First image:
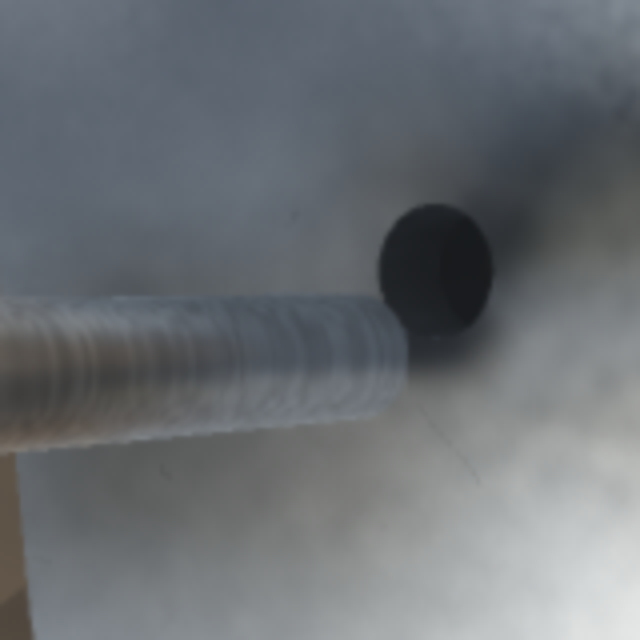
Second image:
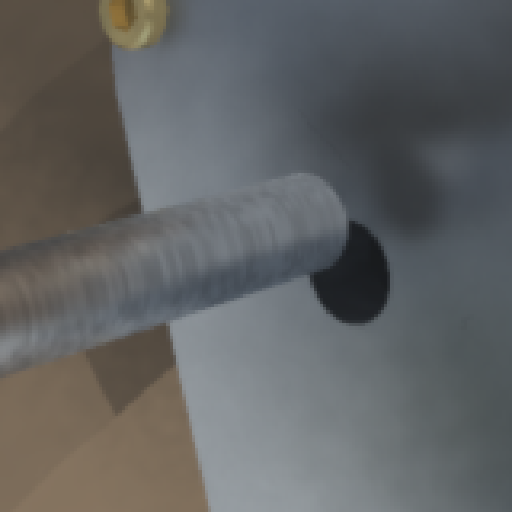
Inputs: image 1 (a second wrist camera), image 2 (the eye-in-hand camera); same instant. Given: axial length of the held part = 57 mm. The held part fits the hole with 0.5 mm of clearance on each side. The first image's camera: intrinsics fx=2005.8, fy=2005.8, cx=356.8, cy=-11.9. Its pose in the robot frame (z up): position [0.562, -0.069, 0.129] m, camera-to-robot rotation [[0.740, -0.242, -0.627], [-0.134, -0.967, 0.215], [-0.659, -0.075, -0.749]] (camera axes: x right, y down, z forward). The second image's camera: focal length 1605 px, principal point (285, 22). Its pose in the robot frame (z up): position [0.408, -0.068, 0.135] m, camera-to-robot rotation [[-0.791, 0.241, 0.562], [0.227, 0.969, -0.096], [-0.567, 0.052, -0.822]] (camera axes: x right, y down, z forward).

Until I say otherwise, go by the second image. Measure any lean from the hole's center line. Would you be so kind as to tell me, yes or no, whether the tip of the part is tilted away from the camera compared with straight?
Yes
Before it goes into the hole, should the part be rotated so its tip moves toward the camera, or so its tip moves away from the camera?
It should be rotated so its tip moves toward the camera.
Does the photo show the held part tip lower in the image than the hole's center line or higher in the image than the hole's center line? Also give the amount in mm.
higher, 5 mm
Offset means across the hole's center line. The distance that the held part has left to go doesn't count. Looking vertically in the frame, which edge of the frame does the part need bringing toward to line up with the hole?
The bottom edge
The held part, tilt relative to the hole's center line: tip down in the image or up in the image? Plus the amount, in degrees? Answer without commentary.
up, 1°
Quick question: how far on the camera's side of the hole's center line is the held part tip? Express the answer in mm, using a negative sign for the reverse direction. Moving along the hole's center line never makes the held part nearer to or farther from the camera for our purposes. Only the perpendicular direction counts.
3
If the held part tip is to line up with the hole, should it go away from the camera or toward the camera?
away
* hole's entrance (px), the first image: (434, 271)
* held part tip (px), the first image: (358, 355)
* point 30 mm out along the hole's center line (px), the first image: (131, 275)
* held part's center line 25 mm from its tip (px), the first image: (71, 371)
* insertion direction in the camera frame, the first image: [0.55, 0.11, 0.83]
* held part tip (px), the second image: (307, 222)
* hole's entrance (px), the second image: (348, 272)
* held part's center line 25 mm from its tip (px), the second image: (63, 294)
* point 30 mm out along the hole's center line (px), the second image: (54, 363)
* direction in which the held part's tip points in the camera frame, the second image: [0.63, -0.09, 0.77]
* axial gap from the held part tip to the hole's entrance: 6 mm
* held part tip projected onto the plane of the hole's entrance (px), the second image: (358, 208)
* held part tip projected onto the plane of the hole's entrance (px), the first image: (410, 351)
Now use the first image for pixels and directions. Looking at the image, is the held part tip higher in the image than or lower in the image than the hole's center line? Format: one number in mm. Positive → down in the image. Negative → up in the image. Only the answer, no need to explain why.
5
